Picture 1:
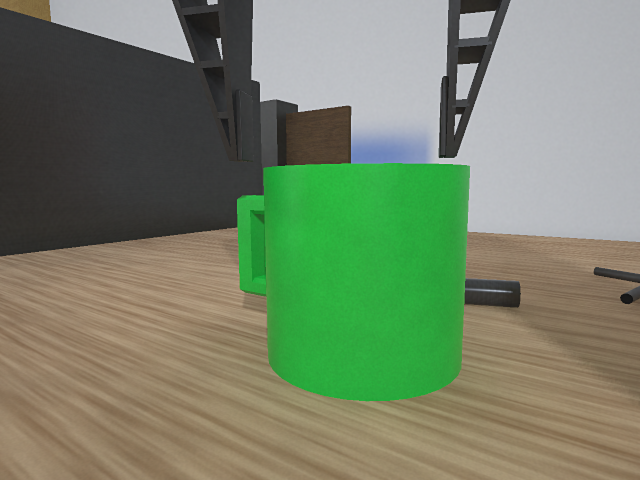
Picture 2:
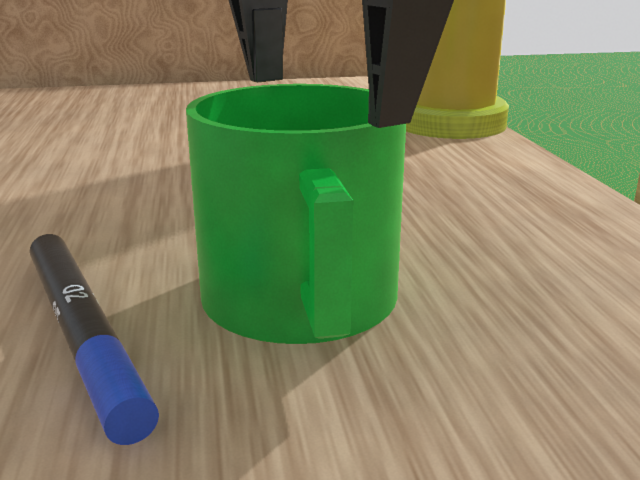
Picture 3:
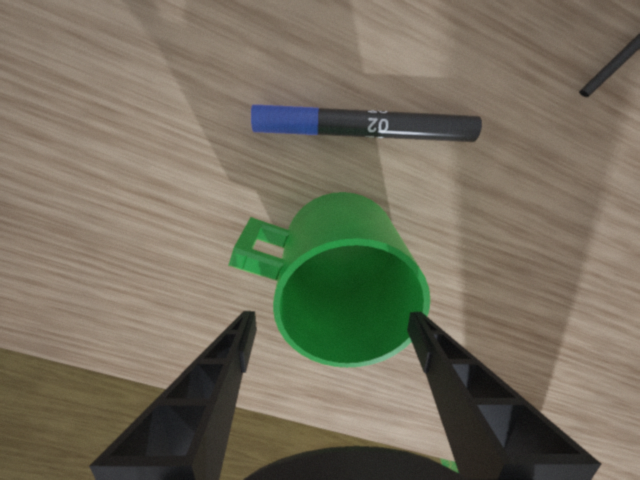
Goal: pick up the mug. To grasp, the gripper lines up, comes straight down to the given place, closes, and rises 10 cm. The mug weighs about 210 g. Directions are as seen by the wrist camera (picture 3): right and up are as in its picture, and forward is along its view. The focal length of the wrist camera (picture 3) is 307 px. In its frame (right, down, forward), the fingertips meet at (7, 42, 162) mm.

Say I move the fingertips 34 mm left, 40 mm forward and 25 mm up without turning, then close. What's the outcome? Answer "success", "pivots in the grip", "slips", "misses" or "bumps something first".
success

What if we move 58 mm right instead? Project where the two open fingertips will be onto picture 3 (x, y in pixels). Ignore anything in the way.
(367, 320) and (518, 320)

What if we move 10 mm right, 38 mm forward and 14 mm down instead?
(283, 325) and (406, 326)

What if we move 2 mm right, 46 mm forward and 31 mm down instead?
(273, 348) and (391, 349)

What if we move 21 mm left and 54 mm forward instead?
(242, 300) and (355, 300)

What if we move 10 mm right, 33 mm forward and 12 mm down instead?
(282, 325) and (408, 326)

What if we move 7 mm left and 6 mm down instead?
(242, 331) and (394, 332)

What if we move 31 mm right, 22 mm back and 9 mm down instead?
(314, 351) and (489, 352)

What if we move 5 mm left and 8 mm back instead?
(243, 324) and (403, 325)
